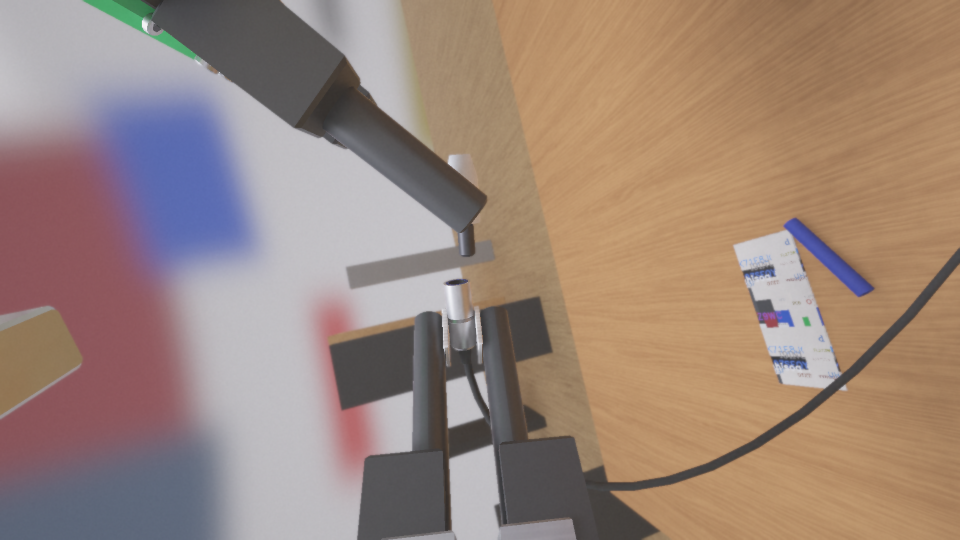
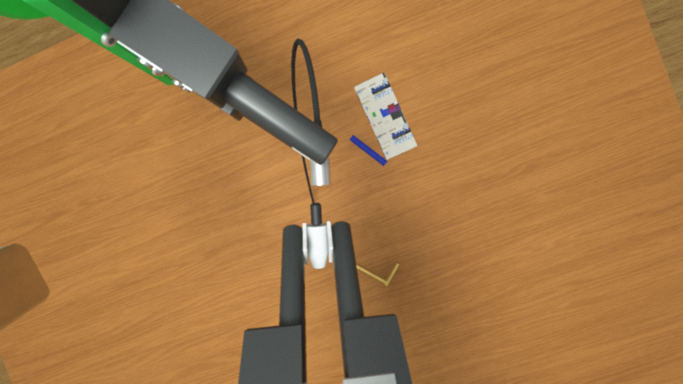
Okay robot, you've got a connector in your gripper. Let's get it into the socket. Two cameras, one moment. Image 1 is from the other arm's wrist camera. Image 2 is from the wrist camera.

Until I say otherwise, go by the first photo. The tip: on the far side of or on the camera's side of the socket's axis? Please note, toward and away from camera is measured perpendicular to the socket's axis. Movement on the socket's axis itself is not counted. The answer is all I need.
Camera's side
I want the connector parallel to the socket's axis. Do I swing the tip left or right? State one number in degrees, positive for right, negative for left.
+1.8
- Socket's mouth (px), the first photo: x=456, y=282
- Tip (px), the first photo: x=467, y=255
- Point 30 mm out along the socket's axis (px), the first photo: x=446, y=193
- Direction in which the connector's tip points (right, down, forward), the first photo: [0.07, 0.97, 0.23]
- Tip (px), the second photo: x=315, y=203
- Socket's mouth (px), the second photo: x=321, y=184
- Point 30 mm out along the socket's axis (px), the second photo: x=324, y=246
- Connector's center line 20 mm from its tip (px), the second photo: x=317, y=242
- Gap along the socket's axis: 0.0092 m
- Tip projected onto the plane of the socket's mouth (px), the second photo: x=314, y=184
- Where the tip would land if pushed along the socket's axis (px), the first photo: x=470, y=282
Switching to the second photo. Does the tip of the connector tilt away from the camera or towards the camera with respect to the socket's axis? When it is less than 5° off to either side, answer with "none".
none
